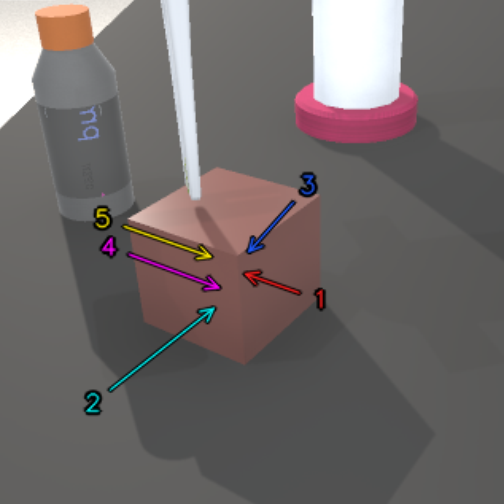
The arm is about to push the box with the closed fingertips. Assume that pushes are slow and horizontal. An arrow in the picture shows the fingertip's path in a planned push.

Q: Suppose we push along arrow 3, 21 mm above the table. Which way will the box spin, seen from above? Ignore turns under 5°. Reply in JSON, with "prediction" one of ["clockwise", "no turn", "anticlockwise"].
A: {"prediction": "no turn"}
